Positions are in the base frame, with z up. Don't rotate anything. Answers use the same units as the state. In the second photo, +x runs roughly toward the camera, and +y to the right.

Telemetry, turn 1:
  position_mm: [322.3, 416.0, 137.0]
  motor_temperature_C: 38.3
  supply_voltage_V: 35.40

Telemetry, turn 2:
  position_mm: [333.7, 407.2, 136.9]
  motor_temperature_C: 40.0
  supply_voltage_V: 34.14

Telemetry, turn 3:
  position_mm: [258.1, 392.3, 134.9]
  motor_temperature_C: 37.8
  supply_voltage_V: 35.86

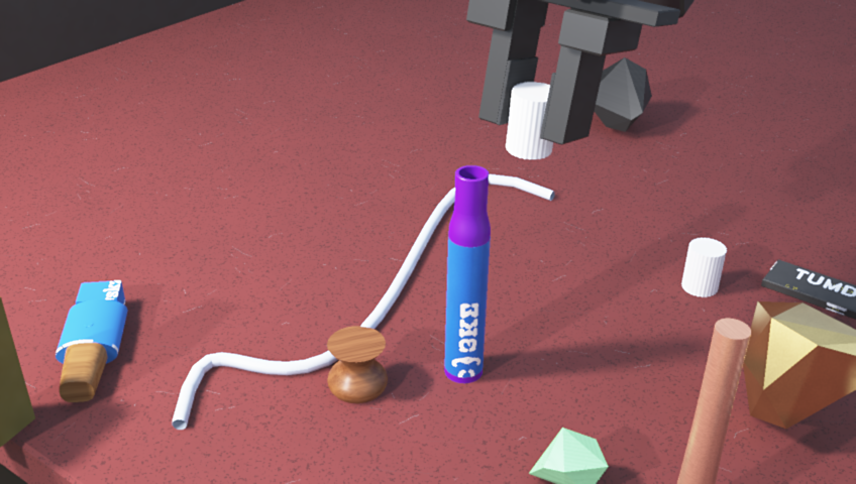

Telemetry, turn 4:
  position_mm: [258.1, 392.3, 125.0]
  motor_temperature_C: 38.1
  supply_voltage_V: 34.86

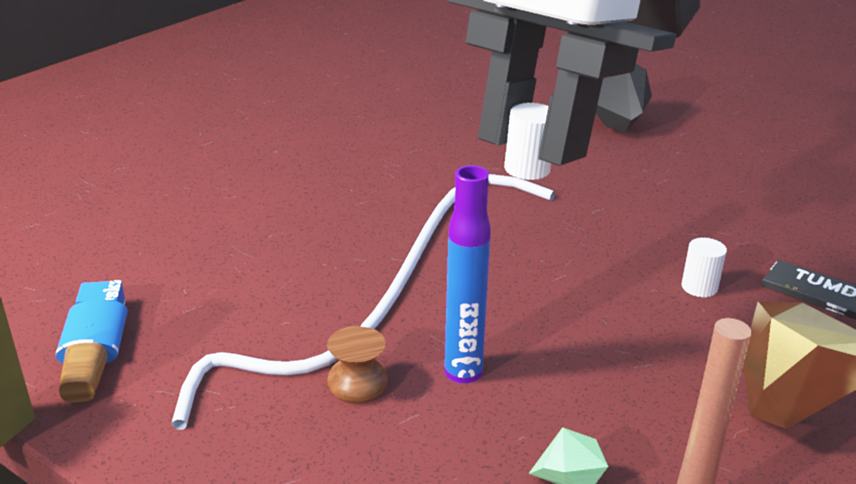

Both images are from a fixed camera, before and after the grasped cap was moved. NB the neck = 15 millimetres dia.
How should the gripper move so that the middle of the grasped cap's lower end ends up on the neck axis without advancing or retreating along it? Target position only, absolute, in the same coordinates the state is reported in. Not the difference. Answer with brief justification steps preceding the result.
Now at [258.1, 392.3, 125.0]
Move by [5.8, -24.7, 0.0]
x: 258.1 + 5.8 = 263.9
y: 392.3 - 24.7 = 367.6
z: 125.0 + 0.0 = 125.0
Answer: [263.9, 367.6, 125.0]

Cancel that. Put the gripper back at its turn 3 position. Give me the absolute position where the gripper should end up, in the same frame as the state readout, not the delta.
[258.1, 392.3, 134.9]
